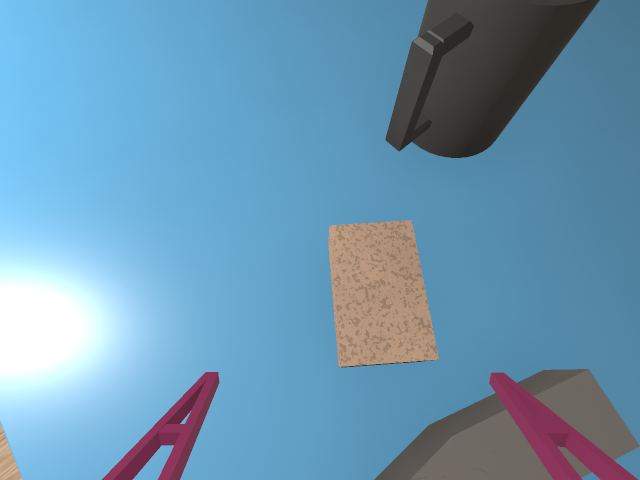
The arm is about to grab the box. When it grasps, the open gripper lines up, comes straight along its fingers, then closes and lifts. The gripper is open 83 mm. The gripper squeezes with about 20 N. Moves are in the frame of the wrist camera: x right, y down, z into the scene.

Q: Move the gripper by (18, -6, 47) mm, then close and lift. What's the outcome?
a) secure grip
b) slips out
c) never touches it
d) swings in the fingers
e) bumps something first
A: c

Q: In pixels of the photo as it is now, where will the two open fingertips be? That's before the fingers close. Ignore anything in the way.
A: (291, 320) and (475, 320)

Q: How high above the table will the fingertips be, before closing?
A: 35 mm

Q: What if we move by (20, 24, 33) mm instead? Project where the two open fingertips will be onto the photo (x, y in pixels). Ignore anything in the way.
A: (293, 400) and (497, 401)

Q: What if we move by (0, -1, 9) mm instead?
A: (227, 362) and (476, 362)
